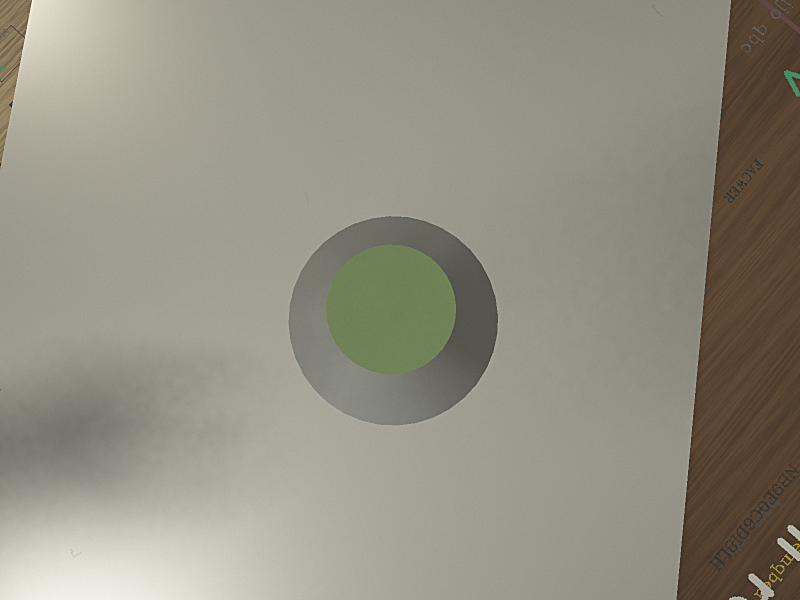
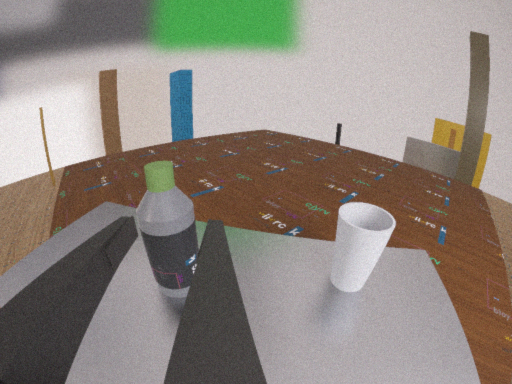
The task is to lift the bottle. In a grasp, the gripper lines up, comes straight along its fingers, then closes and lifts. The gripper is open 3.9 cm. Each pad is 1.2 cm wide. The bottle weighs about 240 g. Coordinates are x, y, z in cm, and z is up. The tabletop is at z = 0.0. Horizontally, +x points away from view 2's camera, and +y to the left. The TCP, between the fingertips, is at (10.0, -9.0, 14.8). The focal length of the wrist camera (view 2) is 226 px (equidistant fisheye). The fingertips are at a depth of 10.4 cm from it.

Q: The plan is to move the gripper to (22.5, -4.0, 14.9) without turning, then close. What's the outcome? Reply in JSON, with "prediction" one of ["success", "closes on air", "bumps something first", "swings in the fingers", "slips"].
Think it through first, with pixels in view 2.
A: Open fingertips: (149, 158) and (184, 157)
Their height above the table: 14.9 cm
Way in: clear.
The fingers overlap it by 3.6 cm from their tips.
Width at the pads: 2.7 cm
Once gripped, the pads press on it head-on.
Weight: about 240 g
Center of mass: (170, 241)
The pads can hold that.
Answer: {"prediction": "success"}
